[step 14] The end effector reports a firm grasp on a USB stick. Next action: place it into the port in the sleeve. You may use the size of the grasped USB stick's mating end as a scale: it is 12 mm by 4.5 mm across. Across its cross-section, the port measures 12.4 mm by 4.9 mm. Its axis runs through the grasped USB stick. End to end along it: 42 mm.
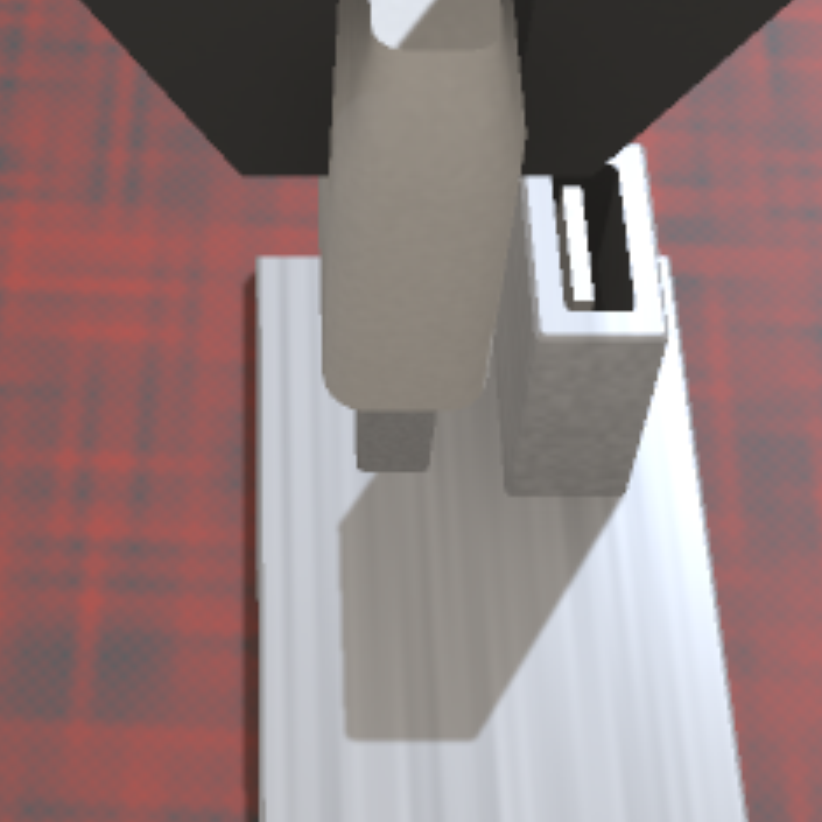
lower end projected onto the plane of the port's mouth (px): (384, 435)
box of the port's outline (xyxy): [549, 164, 636, 311]
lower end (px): (388, 389)
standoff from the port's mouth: 6.0 mm
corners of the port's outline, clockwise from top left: (549, 164), (617, 164), (636, 311), (564, 311)
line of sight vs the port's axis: 35°
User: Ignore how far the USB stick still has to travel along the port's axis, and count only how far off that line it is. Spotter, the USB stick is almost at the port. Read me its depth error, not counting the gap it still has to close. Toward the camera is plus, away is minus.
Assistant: +18.5 mm
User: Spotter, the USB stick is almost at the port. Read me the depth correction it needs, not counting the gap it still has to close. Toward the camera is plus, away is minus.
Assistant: -18.5 mm
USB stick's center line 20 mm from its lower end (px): (406, 207)
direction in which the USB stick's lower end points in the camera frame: [0.00, 0.62, 0.79]
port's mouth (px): (592, 236)
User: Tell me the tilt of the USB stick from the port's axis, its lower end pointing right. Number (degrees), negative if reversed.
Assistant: 0
